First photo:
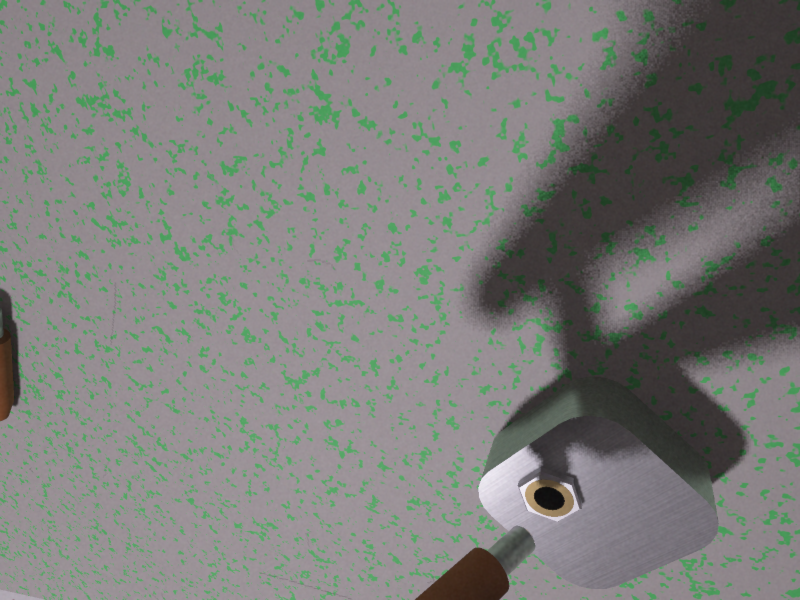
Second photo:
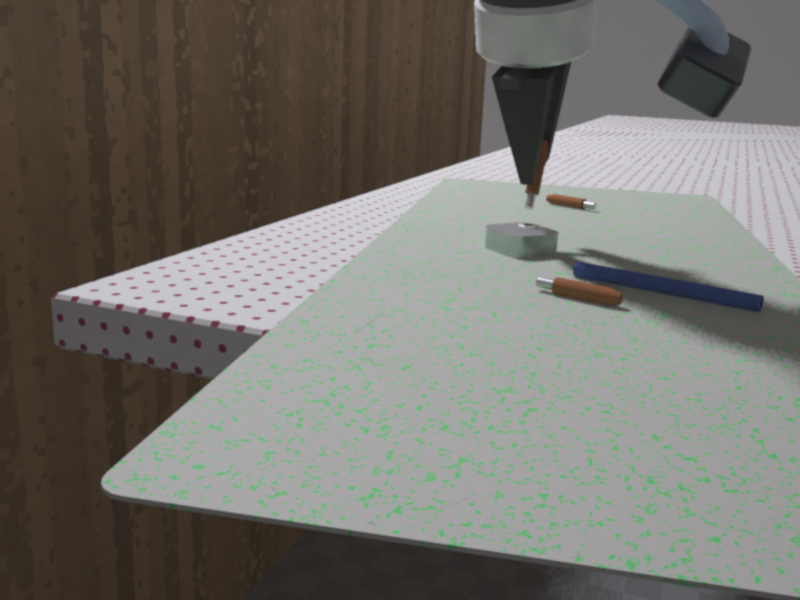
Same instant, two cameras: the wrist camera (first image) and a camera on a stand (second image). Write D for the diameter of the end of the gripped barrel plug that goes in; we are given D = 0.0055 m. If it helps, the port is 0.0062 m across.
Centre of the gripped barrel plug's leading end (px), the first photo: (526, 536)
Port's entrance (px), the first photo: (549, 498)
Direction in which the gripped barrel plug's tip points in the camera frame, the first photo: [0.74, -0.31, 0.60]
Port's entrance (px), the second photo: (528, 224)
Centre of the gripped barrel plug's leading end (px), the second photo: (528, 209)
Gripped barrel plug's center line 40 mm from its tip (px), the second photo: (540, 151)
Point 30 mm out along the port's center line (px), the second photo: (532, 178)
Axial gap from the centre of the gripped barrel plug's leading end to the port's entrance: 9.5 mm
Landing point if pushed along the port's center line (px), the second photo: (527, 223)
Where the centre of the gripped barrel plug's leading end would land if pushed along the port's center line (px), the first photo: (532, 500)

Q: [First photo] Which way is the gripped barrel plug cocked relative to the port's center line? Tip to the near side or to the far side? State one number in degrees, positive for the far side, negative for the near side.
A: -1

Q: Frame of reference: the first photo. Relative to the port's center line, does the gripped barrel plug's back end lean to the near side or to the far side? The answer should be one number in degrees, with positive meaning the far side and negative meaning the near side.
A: 1

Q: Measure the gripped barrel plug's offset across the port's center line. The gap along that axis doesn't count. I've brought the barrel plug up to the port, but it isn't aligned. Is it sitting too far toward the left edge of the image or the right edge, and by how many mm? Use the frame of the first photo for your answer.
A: The left edge, 3.1 mm

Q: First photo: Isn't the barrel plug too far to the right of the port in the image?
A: No

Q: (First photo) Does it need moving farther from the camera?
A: No.

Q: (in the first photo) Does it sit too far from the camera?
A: Yes.

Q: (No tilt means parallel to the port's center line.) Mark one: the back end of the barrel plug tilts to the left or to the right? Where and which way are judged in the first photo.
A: left

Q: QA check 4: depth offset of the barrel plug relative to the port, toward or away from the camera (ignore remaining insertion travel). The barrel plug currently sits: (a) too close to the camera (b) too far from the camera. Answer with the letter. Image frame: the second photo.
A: b

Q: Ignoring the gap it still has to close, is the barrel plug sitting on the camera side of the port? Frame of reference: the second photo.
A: No
